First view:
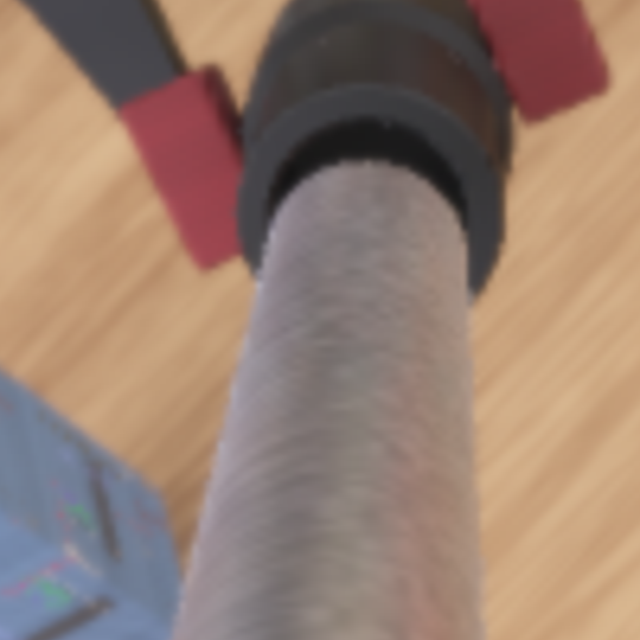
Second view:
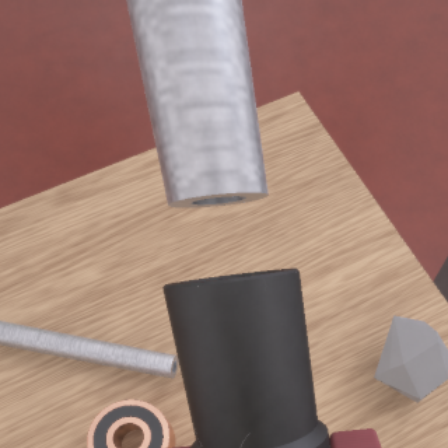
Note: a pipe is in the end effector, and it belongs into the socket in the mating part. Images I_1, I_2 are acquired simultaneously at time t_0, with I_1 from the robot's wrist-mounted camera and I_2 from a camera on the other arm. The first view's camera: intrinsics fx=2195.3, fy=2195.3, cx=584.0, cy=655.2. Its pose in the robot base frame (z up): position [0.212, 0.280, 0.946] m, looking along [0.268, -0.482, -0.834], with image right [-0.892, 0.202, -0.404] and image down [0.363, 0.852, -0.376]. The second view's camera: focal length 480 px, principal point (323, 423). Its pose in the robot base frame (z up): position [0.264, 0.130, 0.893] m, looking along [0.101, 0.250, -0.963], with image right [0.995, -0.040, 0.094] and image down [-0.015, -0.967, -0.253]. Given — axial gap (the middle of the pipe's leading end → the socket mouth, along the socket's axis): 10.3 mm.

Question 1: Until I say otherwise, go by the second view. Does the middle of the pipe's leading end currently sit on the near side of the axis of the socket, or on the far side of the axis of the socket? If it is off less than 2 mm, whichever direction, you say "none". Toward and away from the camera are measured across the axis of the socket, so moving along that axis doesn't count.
none
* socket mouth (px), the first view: (371, 221)
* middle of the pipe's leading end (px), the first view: (367, 260)
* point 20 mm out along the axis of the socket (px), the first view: (363, 302)
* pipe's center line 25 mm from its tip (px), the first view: (356, 379)
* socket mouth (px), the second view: (231, 276)
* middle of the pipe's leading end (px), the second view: (219, 200)
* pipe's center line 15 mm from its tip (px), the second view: (197, 75)
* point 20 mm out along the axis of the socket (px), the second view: (205, 122)
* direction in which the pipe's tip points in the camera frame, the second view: [0.11, 0.93, 0.34]
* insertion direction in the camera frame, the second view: [0.11, 0.93, 0.34]
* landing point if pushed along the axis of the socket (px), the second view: (231, 276)
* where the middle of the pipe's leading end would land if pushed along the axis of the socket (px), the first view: (371, 221)

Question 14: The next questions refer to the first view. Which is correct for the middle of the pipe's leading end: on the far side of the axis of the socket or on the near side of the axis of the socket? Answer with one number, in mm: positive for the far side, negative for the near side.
0.0

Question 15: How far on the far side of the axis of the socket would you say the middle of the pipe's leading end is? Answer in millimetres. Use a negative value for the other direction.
0.0
